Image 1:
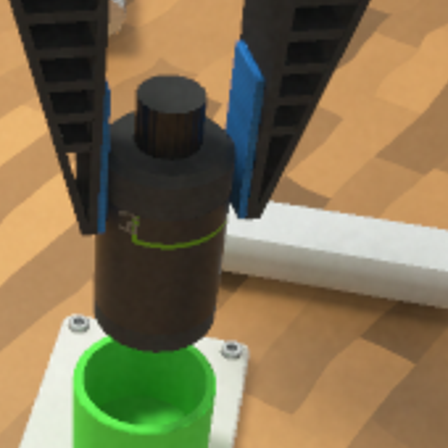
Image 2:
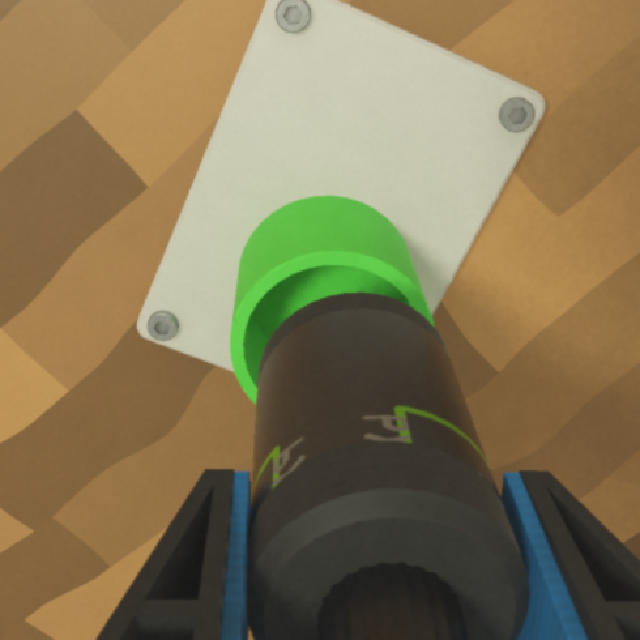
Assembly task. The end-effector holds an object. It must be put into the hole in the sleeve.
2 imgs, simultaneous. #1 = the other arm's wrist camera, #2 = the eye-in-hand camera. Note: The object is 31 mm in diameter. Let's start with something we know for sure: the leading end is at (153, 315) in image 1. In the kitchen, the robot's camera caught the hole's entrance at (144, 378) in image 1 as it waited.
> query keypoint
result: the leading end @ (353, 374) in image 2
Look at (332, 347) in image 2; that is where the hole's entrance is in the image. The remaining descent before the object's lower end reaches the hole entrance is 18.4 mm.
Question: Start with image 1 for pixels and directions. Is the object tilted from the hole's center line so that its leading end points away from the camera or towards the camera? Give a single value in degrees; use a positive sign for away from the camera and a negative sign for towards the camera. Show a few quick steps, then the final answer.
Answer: If it were straight, the object would be seen about 47° from end-on
It's seen about 47° from end-on
Its tail end leans 47 - 47 = 0°
Answer: 0
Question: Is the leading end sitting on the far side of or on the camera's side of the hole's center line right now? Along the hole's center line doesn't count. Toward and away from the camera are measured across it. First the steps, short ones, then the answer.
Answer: Image 1: leading end at (153, 315), hole at (144, 378)
Image 2: leading end at (353, 374), hole at (332, 347)
Let g be the gap along the axis, d the offset away from image 1's camera, and s the offset to the right in image 1
s ≈ 1.0 mm
In image 1 it looks 16.4 mm out along the axis: 0.69 g + 0.73 d = 16.4
In image 2 it looks 4.6 mm out along the axis: 0.46 g - 0.82 d + 0.34 s = 4.6
Solving: g = 18.4 mm, d = 5.1 mm
Answer: Far side
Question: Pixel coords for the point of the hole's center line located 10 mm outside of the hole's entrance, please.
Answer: (147, 352)
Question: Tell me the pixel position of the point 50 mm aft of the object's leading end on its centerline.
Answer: (166, 153)
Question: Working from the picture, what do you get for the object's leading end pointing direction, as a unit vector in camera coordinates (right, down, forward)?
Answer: [-0.04, 0.73, 0.68]
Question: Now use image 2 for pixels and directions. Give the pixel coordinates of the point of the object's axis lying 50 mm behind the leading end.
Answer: (385, 594)
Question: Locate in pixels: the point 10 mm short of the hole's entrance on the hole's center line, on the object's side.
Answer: (335, 374)
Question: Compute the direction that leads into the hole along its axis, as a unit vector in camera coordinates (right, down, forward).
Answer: [0.00, -0.40, 0.92]
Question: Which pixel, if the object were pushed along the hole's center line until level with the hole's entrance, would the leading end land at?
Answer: (346, 324)
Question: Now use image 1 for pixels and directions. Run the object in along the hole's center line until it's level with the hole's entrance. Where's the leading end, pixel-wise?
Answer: (149, 365)
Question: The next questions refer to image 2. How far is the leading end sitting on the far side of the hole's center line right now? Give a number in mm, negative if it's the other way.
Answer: -4.3
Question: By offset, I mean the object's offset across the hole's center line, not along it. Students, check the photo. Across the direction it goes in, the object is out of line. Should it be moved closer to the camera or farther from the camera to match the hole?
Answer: Farther
